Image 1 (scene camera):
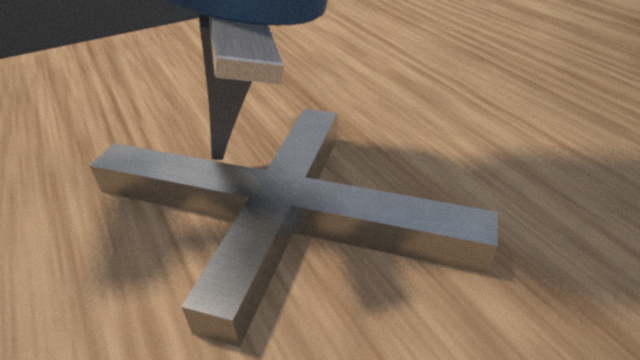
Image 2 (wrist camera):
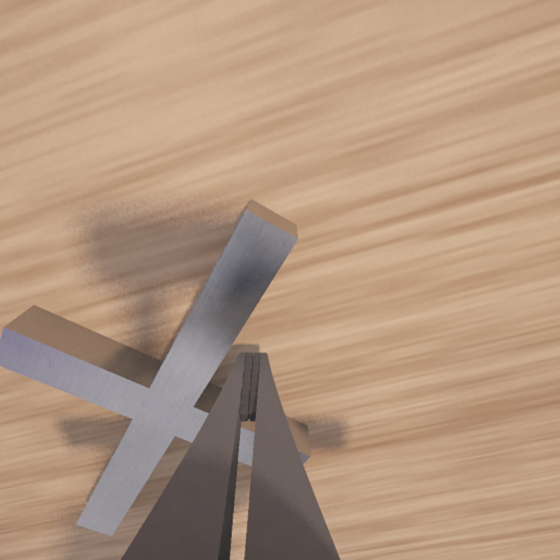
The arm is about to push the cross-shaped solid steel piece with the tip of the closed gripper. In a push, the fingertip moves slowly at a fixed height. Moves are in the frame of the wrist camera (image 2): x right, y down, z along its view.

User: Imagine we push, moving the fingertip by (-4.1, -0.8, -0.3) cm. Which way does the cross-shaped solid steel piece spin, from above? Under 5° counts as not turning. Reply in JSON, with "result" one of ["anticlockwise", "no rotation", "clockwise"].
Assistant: {"result": "anticlockwise"}
